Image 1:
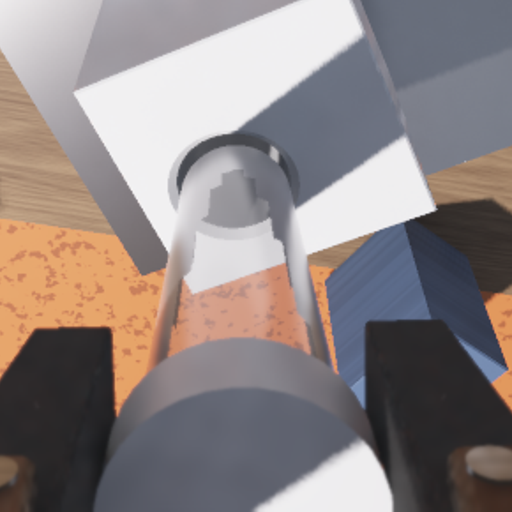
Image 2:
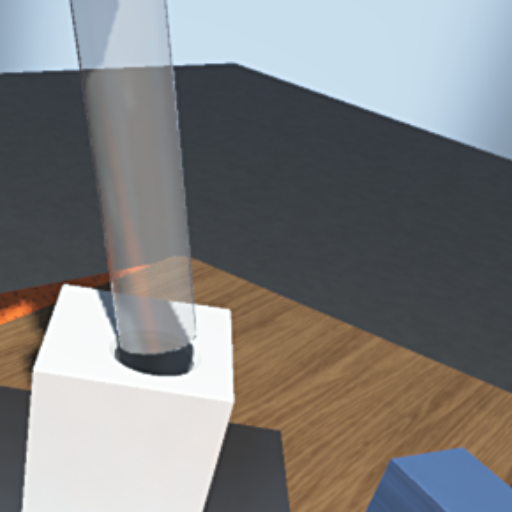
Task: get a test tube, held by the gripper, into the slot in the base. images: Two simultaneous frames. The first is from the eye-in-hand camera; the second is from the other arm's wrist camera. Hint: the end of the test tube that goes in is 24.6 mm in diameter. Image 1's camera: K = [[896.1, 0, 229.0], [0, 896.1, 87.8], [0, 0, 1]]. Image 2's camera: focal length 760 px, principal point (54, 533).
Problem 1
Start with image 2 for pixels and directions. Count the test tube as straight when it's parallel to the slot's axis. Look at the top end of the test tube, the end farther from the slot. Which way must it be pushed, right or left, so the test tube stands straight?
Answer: Right
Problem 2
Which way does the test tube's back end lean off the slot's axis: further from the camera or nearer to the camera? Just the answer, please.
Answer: further
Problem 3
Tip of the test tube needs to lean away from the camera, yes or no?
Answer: Yes
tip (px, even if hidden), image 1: (235, 197)
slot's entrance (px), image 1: (233, 187)
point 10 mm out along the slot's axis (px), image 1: (233, 213)
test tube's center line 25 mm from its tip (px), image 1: (236, 233)
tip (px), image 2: (158, 341)
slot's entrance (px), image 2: (155, 352)
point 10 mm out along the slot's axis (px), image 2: (160, 324)
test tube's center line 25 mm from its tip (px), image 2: (149, 262)
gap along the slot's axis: 3.7 mm
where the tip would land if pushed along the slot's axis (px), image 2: (156, 352)
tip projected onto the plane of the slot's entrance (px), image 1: (235, 188)
